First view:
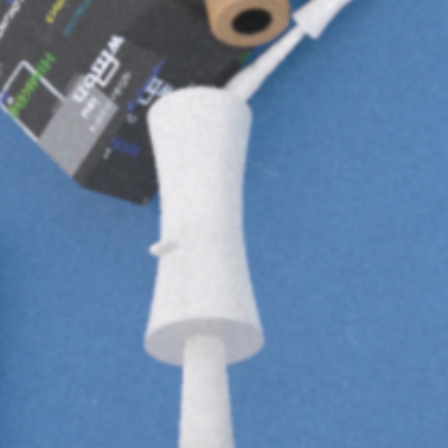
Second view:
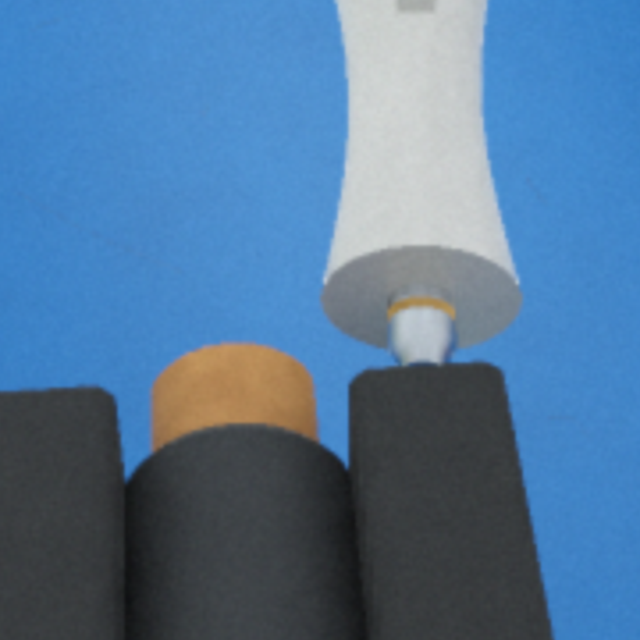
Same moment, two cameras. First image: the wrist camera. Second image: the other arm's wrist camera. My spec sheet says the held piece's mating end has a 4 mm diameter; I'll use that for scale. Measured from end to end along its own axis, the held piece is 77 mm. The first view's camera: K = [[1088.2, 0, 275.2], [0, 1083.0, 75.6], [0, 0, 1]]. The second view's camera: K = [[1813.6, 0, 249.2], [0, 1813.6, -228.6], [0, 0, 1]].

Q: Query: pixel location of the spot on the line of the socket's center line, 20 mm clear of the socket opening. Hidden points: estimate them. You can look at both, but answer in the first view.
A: x=286, y=168
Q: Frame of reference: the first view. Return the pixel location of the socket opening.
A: x=251, y=21
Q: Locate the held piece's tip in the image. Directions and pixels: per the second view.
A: x=423, y=371
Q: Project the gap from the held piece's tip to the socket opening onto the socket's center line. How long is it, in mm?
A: 1 mm
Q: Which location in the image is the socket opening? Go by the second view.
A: x=232, y=387
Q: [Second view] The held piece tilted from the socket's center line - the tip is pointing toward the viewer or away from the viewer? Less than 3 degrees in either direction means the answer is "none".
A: Away
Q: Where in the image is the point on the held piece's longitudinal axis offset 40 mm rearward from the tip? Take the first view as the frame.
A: x=206, y=422
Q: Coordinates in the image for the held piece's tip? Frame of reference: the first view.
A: x=199, y=87
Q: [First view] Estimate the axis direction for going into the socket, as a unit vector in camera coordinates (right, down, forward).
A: [-0.19, -0.77, 0.61]
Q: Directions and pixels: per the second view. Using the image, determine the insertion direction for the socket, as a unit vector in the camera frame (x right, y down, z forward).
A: [0.05, 0.61, -0.79]
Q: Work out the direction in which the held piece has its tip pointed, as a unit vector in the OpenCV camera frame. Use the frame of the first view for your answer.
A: [-0.06, -0.79, 0.61]
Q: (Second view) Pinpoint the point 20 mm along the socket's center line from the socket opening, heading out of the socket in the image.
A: x=217, y=115
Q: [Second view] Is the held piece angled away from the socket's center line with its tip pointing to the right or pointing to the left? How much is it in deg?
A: Left, 6.0 degrees
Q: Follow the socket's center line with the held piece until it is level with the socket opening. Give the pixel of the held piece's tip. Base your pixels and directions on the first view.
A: x=197, y=78
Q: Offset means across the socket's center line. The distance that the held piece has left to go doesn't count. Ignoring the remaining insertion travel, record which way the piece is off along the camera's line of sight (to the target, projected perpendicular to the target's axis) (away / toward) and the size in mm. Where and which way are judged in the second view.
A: Away, 2 mm
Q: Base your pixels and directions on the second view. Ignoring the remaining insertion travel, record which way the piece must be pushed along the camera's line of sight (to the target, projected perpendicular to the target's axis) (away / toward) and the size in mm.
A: Toward, 2 mm
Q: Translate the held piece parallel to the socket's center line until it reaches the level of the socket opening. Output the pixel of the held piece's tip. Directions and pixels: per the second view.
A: x=425, y=390
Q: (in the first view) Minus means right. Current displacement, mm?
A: 7 mm
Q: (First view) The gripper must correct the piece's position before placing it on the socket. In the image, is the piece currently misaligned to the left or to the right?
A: To the left
